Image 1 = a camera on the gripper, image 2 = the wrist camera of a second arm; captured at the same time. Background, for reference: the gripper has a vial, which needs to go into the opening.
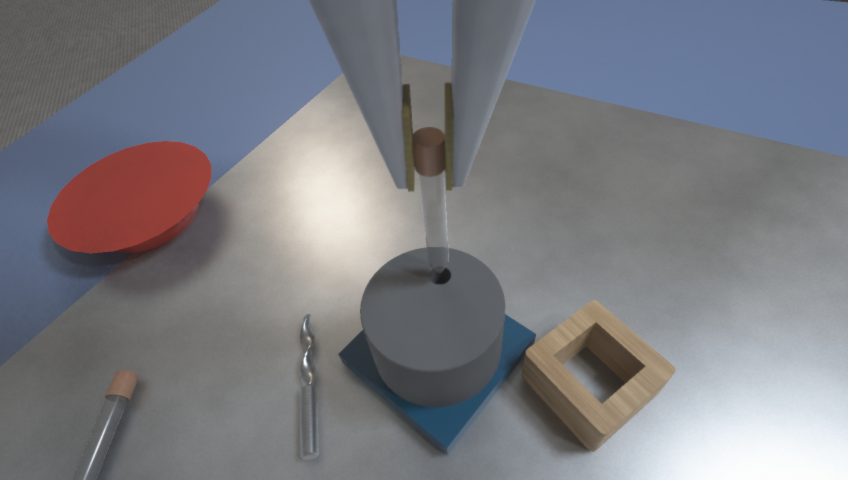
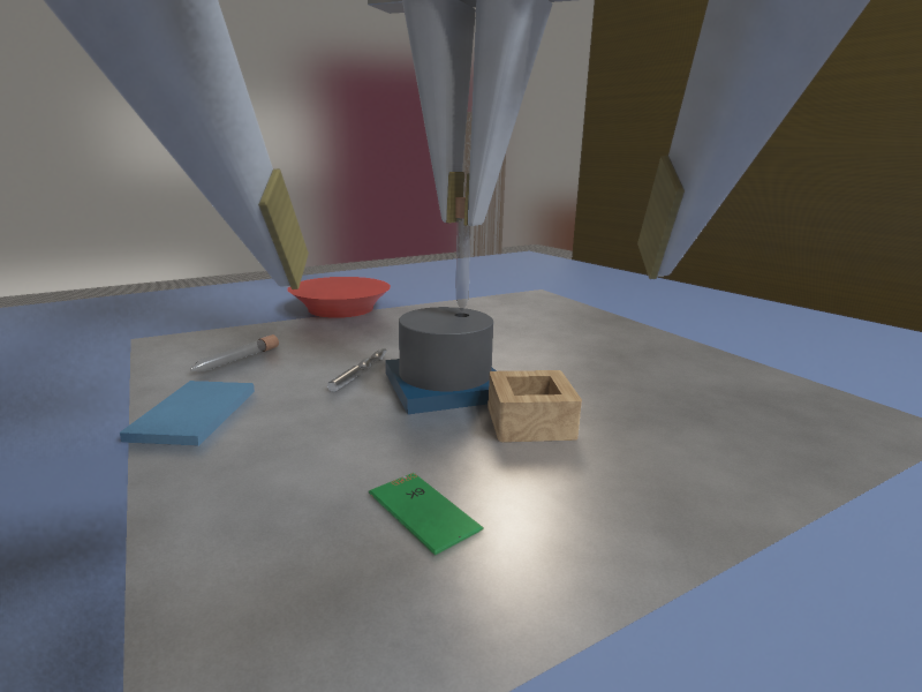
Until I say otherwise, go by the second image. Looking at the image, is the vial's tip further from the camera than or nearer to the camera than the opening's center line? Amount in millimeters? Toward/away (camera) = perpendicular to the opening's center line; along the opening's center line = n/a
Nearer, 0.1 mm
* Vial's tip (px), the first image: (439, 271)
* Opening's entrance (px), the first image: (440, 275)
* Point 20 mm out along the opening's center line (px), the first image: (437, 243)
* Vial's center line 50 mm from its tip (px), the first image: (431, 177)
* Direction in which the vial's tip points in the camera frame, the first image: [0.08, 0.64, 0.77]
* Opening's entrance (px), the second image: (462, 315)
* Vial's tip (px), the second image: (462, 310)
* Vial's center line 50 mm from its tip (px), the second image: (463, 226)
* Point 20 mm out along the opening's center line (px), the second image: (462, 282)
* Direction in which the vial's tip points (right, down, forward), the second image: [-0.02, 0.95, 0.32]
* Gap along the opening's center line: 3.1 mm
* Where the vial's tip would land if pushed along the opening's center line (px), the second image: (461, 315)
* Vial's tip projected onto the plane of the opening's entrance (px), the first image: (440, 275)
